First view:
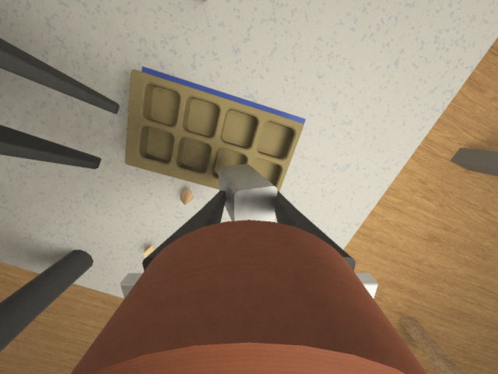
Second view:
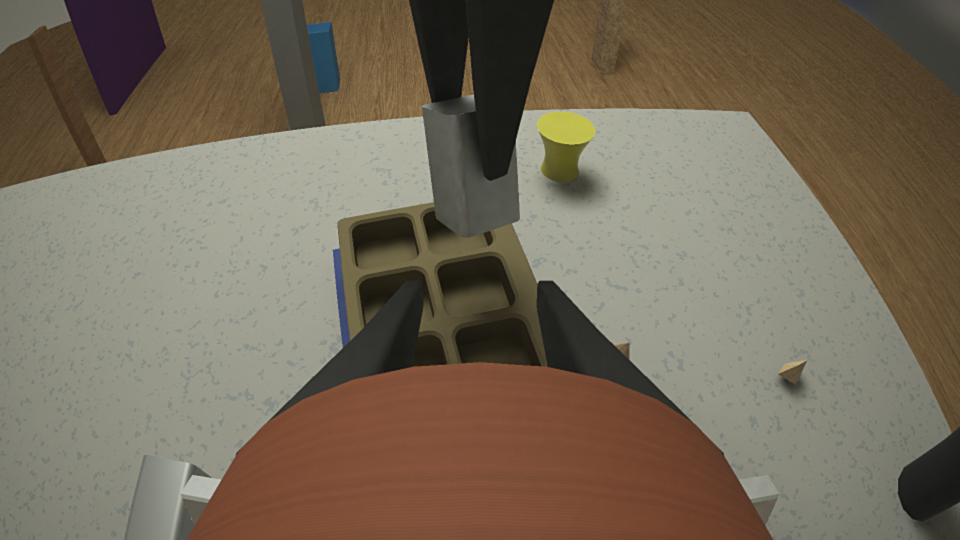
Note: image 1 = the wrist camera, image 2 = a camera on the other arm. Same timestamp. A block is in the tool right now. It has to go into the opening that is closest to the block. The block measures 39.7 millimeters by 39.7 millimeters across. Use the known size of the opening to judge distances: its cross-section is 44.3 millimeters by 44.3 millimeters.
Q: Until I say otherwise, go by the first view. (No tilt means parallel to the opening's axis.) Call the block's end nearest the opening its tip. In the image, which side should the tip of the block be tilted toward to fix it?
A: Right

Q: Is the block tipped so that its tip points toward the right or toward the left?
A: Its tip points toward the left.

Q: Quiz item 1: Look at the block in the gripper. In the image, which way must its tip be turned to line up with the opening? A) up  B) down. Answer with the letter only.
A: B

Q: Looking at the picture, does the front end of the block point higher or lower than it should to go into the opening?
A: higher

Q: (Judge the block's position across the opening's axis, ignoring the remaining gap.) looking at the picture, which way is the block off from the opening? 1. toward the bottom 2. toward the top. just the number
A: 1

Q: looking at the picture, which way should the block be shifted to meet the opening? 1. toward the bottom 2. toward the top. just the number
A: 2

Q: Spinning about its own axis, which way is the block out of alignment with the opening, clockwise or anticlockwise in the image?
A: It's out anticlockwise.

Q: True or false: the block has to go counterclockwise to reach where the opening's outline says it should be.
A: False.

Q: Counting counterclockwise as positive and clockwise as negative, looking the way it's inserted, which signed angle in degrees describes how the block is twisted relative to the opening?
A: 16°

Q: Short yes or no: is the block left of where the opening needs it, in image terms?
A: No

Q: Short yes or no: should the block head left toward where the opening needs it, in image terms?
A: Yes
